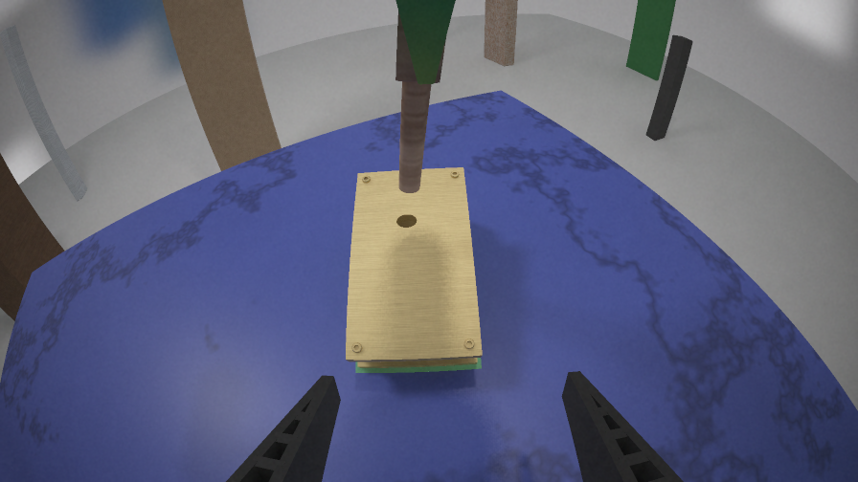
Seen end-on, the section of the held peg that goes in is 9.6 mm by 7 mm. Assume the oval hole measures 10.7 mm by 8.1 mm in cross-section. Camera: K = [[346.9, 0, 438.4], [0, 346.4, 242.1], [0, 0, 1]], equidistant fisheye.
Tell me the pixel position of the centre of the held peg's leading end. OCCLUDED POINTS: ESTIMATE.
x=409, y=187
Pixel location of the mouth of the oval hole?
x=406, y=221
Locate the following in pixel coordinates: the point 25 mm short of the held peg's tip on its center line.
x=411, y=148
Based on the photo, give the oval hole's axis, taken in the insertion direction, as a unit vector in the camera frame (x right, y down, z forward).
[0.01, 0.46, 0.89]
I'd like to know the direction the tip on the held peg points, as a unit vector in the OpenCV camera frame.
[-0.11, 0.48, 0.87]
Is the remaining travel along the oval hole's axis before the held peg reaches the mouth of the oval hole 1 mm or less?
no
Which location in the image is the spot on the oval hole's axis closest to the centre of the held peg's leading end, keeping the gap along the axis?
x=400, y=187
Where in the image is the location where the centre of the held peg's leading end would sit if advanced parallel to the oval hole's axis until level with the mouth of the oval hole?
x=414, y=220
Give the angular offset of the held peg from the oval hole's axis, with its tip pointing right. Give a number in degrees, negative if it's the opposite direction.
-7.0
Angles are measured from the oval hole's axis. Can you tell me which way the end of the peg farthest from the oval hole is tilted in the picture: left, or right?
Right
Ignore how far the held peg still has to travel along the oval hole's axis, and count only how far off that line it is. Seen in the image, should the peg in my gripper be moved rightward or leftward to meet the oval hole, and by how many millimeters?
Leftward, 3.9 mm
